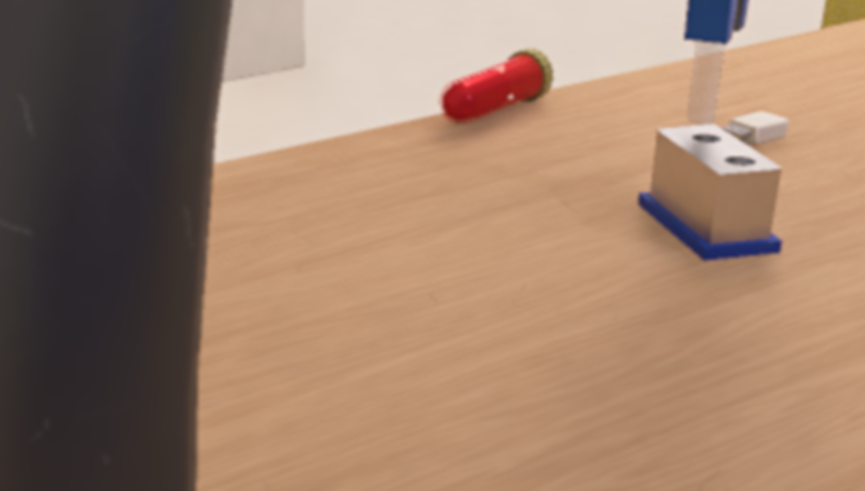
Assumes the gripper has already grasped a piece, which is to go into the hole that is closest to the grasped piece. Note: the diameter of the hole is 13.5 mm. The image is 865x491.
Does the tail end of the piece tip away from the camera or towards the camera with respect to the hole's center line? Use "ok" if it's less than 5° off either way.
ok

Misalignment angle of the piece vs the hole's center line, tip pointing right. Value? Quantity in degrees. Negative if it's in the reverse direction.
0

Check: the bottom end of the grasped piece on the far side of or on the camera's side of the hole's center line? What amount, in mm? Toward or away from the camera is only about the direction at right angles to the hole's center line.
Can't tell exactly from this view: somewhere between 2.0 mm to the camera's side and 12.0 mm to the far side. A closer look or another angle would help.
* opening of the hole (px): (706, 138)
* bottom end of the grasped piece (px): (700, 121)
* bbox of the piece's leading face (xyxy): [687, 117, 713, 125]
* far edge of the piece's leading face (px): (700, 117)
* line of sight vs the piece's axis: 73°
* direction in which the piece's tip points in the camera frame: [0.01, 0.87, 0.49]
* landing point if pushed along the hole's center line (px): (698, 137)
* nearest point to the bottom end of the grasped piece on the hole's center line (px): (708, 122)
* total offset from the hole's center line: 3.8 mm
